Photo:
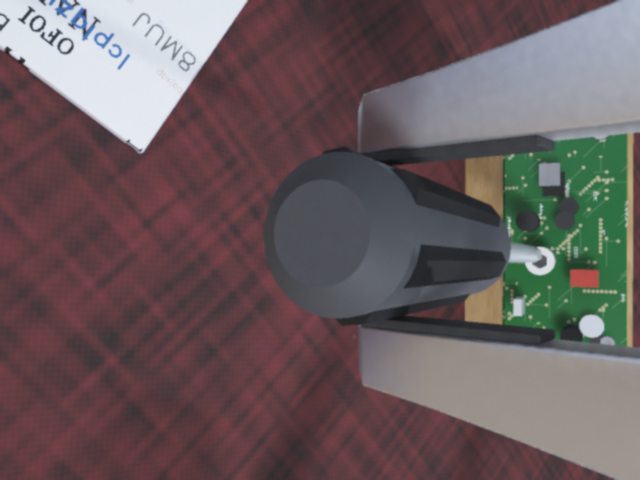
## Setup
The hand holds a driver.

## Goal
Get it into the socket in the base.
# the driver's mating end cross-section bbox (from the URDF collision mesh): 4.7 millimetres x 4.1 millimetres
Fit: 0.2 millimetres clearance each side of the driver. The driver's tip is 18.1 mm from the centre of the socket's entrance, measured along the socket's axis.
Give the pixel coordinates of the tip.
(534, 254)
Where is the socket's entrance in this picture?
(539, 261)
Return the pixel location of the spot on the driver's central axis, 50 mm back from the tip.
(500, 251)
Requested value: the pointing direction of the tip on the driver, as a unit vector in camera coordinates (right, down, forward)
[0.46, 0.04, 0.89]
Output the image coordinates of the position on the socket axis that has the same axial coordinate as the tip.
(534, 263)
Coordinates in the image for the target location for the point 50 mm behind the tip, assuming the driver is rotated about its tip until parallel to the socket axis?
(511, 259)
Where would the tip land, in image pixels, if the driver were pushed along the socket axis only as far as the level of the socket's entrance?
(539, 253)
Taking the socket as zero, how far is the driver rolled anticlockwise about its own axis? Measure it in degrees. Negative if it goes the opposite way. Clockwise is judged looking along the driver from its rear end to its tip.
0
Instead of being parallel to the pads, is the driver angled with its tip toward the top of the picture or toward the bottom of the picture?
Down
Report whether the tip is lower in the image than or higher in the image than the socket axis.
Higher
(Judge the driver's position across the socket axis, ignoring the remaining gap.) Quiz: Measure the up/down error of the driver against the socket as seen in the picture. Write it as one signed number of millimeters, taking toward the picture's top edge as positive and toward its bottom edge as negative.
+2.4 mm
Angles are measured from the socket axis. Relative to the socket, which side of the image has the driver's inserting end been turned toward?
Right
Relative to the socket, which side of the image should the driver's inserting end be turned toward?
Left
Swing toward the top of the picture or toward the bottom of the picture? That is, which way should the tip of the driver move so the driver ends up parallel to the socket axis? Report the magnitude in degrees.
Up, 2 degrees
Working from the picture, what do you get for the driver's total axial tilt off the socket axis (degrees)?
3 degrees
